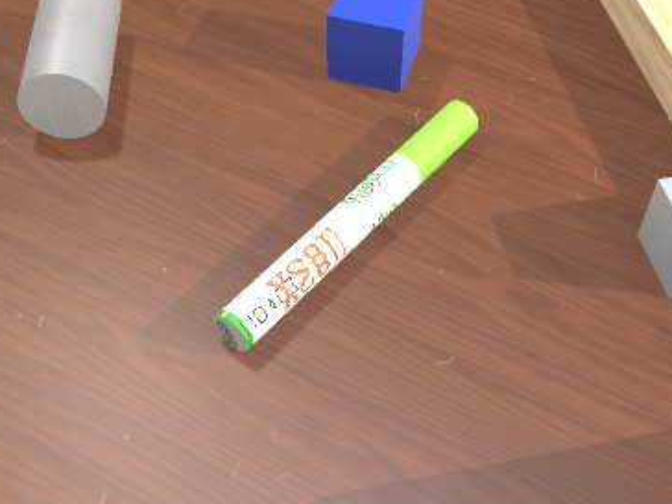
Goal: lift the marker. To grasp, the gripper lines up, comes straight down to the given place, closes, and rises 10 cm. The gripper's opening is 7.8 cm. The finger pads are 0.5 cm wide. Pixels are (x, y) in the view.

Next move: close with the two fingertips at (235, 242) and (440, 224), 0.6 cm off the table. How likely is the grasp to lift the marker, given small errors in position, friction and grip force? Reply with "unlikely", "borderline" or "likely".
borderline
